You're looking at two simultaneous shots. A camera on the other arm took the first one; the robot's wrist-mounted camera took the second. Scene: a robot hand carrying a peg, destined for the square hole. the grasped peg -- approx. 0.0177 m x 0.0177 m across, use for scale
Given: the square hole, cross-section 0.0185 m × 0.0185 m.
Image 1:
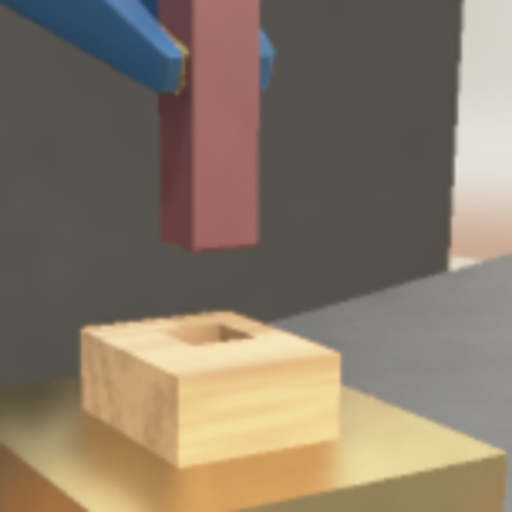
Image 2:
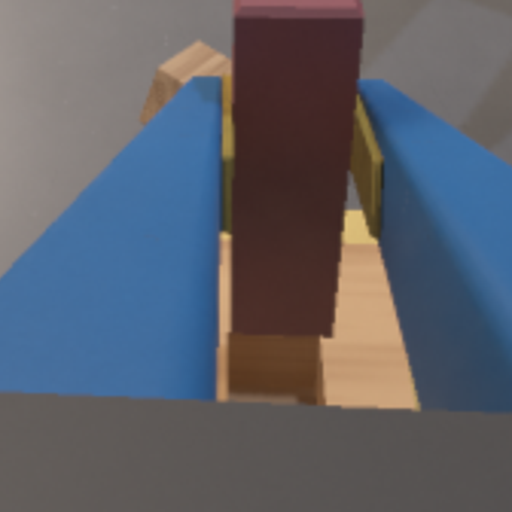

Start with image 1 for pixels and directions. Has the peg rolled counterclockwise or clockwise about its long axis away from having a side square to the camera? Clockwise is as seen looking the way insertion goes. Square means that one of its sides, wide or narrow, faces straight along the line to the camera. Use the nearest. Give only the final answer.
counterclockwise

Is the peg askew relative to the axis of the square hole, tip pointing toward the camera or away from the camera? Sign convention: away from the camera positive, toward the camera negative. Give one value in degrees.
0

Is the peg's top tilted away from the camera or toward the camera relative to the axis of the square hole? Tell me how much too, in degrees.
0°

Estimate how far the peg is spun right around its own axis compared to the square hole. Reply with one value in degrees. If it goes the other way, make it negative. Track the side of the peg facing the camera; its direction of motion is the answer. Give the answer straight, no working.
0

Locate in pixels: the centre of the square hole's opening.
[207, 334]

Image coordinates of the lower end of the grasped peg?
[208, 245]

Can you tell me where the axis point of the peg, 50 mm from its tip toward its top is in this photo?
[208, 36]

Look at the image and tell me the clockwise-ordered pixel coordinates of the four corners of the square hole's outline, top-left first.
[158, 331], [220, 323], [257, 337], [192, 346]

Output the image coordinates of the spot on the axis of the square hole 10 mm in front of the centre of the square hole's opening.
[207, 295]

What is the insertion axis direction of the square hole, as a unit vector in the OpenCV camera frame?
[-0.01, 0.96, 0.27]

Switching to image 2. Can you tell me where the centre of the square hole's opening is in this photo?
[275, 375]

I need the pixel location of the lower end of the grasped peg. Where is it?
[278, 296]

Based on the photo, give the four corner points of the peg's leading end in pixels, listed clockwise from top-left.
[235, 260], [319, 262], [325, 336], [235, 332]

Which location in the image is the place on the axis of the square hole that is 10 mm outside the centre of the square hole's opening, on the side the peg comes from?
[276, 342]

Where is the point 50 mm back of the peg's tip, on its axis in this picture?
[289, 85]

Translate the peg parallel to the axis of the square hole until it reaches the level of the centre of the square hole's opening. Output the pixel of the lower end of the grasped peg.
[274, 373]

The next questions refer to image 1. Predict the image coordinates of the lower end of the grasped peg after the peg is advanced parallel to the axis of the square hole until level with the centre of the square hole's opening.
[207, 334]

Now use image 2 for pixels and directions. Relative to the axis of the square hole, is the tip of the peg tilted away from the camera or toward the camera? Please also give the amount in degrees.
0°
